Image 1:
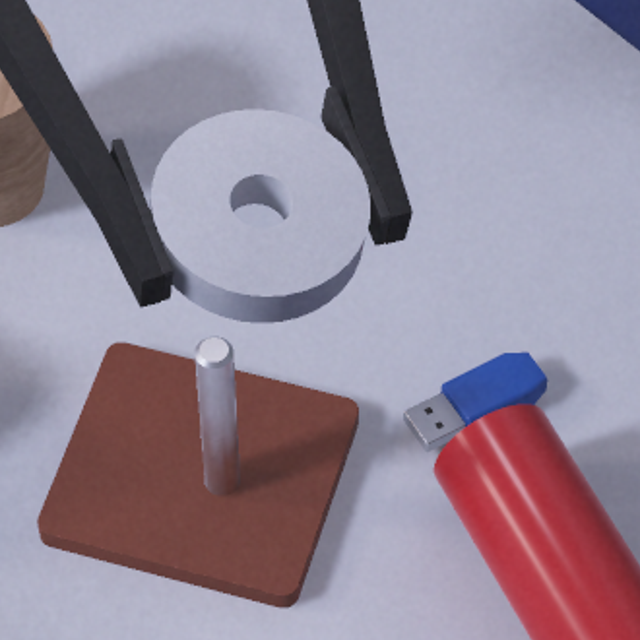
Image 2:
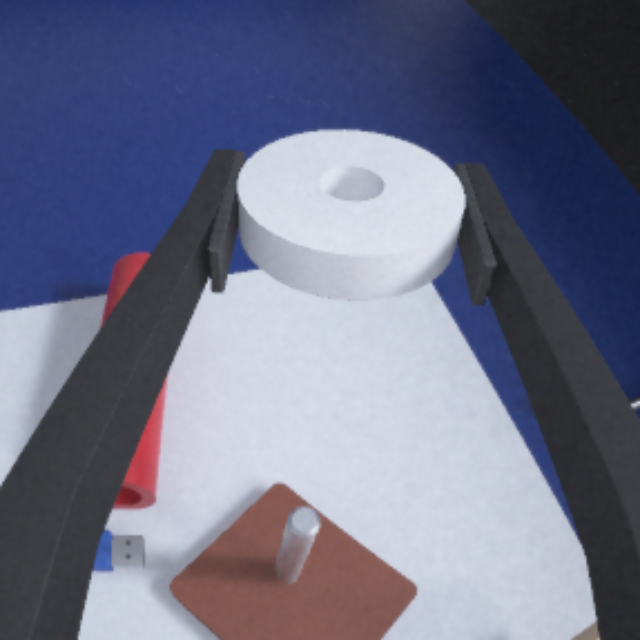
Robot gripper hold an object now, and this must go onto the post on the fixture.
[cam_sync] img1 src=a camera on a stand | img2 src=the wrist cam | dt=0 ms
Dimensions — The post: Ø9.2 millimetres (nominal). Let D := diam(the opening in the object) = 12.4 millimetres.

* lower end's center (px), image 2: [348, 226]
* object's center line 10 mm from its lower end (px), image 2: [351, 184]
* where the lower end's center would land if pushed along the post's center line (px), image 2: [303, 426]
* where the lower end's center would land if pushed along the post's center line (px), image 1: [264, 449]
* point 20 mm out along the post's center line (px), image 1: [210, 300]
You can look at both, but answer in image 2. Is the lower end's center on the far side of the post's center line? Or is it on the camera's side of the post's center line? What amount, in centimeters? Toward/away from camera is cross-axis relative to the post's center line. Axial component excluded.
far side, 3.0 cm
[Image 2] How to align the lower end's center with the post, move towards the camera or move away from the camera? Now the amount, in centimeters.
towards, 3.0 cm
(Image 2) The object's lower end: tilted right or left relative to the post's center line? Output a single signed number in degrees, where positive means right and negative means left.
6
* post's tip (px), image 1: [213, 349]
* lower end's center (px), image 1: [256, 230]
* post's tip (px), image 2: [304, 520]
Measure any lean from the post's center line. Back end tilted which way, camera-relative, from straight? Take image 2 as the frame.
Away from the camera.
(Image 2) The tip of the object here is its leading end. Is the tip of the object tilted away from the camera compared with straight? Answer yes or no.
no
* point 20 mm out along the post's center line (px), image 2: [312, 494]
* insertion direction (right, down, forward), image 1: [0.04, 0.46, 0.88]
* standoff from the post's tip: 8.3 cm
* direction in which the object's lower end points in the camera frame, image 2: [-0.03, 0.79, 0.61]
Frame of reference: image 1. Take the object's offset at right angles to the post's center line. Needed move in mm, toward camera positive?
-28 mm
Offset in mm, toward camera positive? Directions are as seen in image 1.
28 mm
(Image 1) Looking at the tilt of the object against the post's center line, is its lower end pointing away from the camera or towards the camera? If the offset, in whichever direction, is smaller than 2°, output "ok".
away
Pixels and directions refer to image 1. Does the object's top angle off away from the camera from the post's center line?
no
